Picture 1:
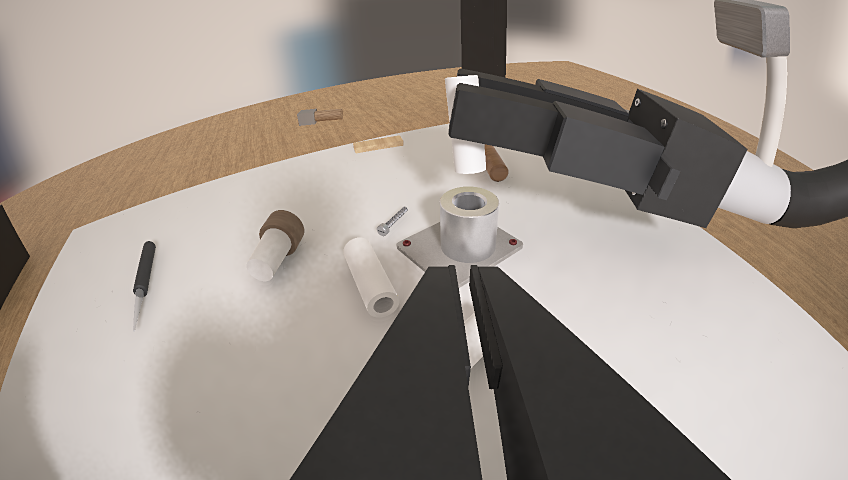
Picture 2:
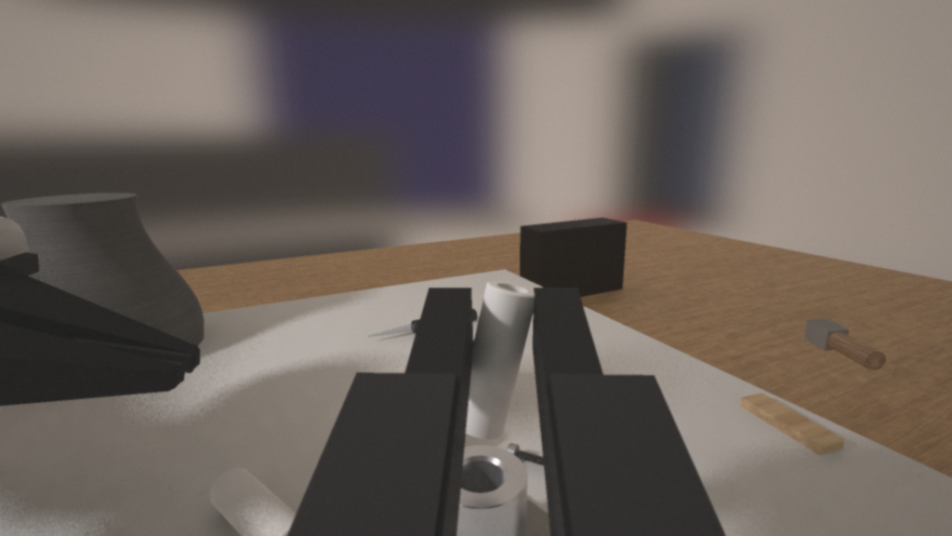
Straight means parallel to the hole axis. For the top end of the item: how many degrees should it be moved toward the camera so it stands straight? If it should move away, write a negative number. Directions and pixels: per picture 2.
+5°

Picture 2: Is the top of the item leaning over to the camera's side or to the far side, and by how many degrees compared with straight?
To the far side, 5 degrees.

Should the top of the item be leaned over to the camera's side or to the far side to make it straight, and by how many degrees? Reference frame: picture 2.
To the camera's side, 5 degrees.

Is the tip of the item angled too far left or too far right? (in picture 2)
Too far left

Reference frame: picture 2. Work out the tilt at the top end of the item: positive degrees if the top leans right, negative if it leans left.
+13°

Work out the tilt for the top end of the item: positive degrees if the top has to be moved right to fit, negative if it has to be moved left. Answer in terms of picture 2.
-13°
